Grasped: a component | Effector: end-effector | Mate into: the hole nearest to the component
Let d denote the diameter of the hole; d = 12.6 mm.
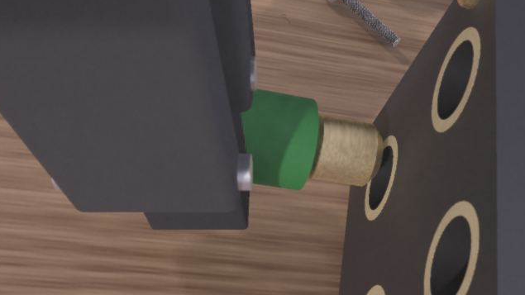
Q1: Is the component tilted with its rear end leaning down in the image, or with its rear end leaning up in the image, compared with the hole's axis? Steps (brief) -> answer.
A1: Tip at [374, 156]
20 mm back along its center line: [273, 139]
If it were straight, that would be at [274, 129]
The difference has a component of 10.2 px down in the image
At about 5.41 px/mm, that's 10.2 / 5.41 = 1.9 mm
Its rear end leans asin(1.9 / 20) = 5° that way, so its tip points up in the image
Final answer: down
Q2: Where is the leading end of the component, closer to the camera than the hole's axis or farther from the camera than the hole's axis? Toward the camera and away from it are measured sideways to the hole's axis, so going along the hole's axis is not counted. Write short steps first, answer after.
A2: Tip at [374, 156], hole at [380, 177]
Gap along the axis ≈ 1.5 mm
Pushed straight in, it lands at [382, 158]
Its miss has a component of 3.7 px farther from the camera
Scale that way ≈ 1.43 px/mm
Offset = 3.7 / 1.43 = 2.6 mm
Final answer: farther
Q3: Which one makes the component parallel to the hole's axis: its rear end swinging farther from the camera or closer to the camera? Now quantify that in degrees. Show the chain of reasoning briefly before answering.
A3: If it were straight, the component would be seen about 75° from end-on
It's seen about 71° from end-on
Its rear end leans 75 - 71 = 4° closer to the camera, so its tip points farther from the camera
Final answer: farther, 4 deg
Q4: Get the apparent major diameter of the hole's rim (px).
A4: 67 px
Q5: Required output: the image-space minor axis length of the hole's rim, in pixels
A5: 18 px
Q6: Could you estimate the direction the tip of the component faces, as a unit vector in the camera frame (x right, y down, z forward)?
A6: [0.96, 0.13, 0.26]
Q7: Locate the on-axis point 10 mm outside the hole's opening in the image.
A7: [330, 164]
